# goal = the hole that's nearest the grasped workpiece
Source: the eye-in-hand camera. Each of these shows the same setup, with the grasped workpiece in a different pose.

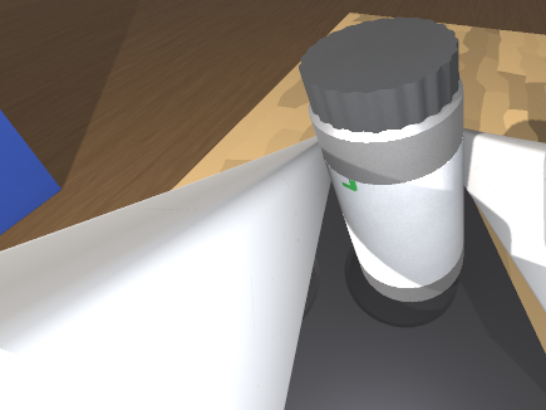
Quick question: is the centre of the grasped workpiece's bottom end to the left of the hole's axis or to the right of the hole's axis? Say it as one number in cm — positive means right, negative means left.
+0.3
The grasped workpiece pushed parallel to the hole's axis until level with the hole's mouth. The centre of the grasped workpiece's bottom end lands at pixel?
(408, 264)

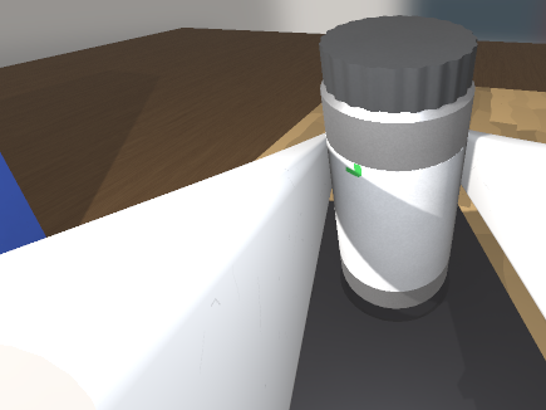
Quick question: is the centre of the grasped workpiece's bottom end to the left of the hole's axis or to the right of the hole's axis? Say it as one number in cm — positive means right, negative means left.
0.0
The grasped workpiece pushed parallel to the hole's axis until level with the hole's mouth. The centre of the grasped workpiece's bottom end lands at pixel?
(393, 285)

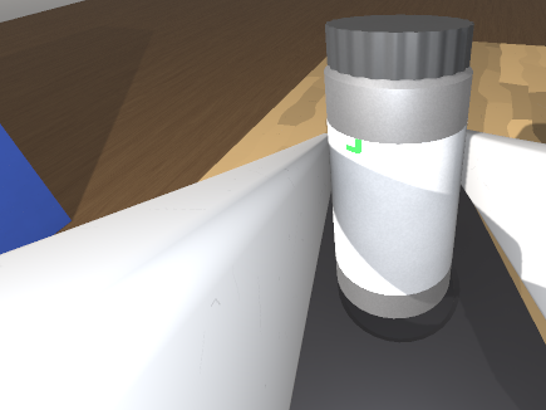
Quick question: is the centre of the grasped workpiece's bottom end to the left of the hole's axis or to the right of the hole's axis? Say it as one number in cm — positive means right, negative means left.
-0.2
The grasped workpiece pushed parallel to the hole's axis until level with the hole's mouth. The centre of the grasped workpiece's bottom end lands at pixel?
(392, 283)
